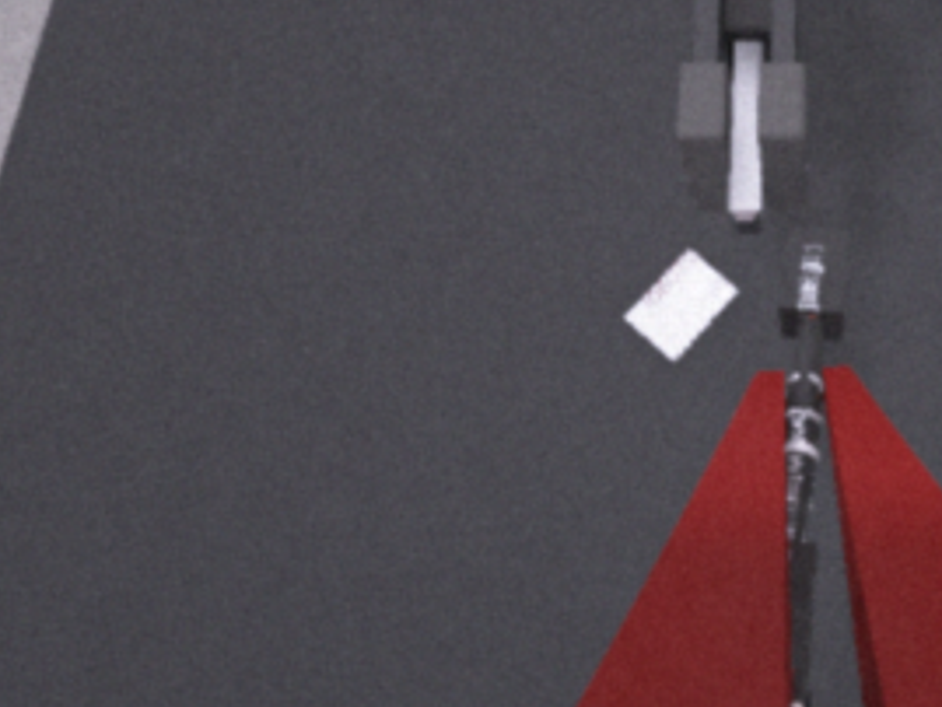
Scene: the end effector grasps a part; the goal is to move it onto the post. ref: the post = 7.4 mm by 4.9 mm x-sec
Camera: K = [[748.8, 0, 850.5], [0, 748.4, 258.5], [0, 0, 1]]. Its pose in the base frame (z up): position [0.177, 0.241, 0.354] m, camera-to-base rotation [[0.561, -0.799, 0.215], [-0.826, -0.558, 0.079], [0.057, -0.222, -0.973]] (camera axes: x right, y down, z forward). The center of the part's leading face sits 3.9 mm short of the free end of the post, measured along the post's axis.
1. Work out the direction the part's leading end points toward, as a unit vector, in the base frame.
[0.84, 0.48, -0.25]
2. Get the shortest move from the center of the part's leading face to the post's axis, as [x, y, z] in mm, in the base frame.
[-7.1, 9.9, 0.1]
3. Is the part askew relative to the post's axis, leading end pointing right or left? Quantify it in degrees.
right, 6 degrees
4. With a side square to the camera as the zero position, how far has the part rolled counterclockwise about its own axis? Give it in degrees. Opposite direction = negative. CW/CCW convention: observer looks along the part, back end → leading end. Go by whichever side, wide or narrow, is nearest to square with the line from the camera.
+3
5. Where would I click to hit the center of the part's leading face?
(819,246)
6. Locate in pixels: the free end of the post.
(746,227)
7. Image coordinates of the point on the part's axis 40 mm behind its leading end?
(795,492)
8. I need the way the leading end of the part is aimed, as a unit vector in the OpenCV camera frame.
[0.06, -0.88, 0.46]
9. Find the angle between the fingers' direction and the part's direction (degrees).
50 degrees
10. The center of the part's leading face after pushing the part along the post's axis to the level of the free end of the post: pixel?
(818,226)
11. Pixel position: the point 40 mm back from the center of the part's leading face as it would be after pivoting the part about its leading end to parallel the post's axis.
(825,492)
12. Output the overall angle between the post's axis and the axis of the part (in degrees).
6 degrees
